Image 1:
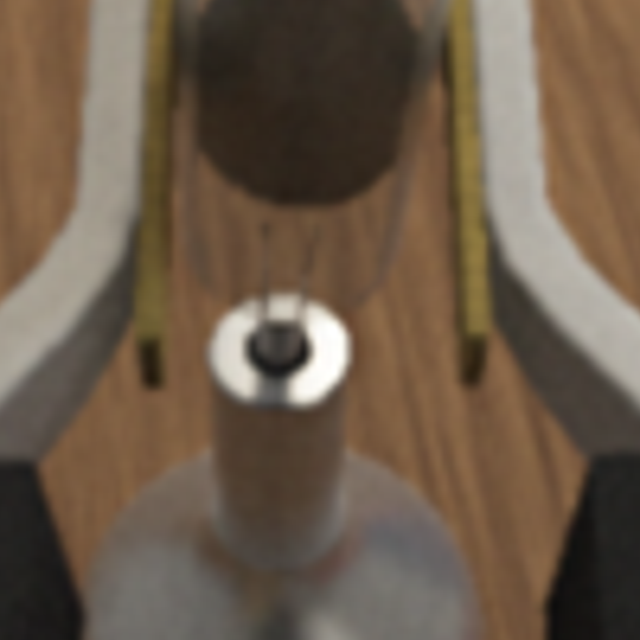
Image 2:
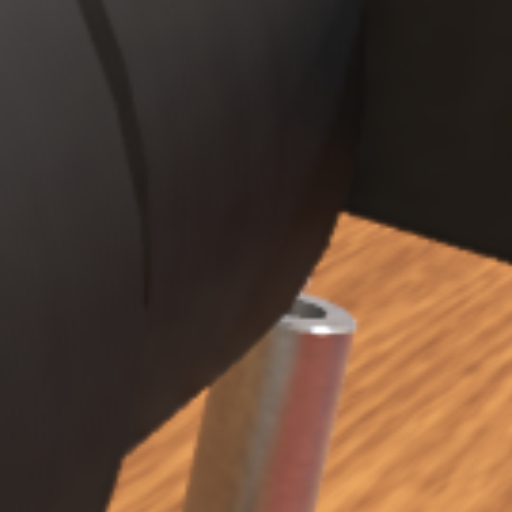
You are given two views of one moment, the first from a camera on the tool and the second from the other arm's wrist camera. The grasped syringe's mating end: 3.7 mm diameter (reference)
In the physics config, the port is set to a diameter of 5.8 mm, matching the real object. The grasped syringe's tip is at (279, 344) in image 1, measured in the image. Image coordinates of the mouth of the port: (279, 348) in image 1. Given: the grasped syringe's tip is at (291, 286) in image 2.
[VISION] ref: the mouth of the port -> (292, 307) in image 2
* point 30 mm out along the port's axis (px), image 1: (280, 61)
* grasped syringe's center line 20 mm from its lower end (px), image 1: (289, 234)
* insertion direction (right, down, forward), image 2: [-0.19, 0.96, 0.20]
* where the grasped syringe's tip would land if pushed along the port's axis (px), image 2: (286, 309)
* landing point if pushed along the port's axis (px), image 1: (279, 360)
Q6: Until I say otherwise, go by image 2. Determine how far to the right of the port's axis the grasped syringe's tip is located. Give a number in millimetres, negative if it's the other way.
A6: 0
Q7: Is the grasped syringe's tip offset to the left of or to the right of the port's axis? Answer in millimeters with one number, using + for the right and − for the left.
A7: 0
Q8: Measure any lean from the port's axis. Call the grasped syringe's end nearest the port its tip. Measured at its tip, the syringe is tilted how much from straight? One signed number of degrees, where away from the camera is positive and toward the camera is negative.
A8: +17.2°
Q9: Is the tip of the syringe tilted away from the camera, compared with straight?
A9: Yes
